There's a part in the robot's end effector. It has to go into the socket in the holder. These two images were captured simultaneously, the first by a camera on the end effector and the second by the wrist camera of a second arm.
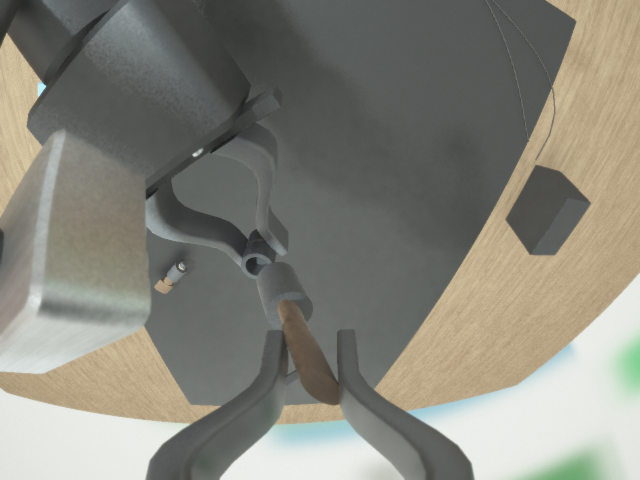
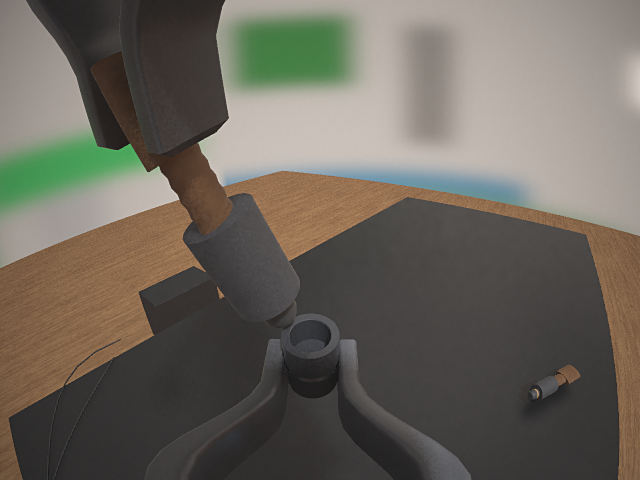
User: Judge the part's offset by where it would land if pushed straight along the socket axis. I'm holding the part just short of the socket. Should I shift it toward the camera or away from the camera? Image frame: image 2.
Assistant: I should shift it toward the camera.

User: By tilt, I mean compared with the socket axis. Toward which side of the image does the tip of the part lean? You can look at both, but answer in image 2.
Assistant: Right

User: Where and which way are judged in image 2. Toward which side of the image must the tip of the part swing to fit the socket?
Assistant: Left

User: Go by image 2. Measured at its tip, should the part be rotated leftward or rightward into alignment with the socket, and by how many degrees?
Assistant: Leftward, 21°

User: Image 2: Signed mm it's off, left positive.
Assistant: 6.6 mm
